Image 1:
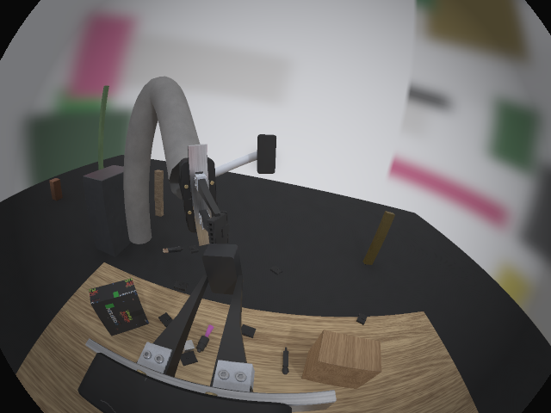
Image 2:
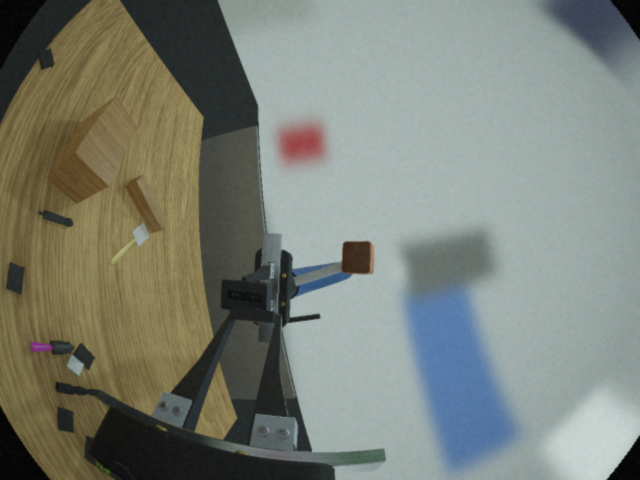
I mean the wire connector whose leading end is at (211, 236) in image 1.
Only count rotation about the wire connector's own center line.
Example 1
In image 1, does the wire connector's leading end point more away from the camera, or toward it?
toward
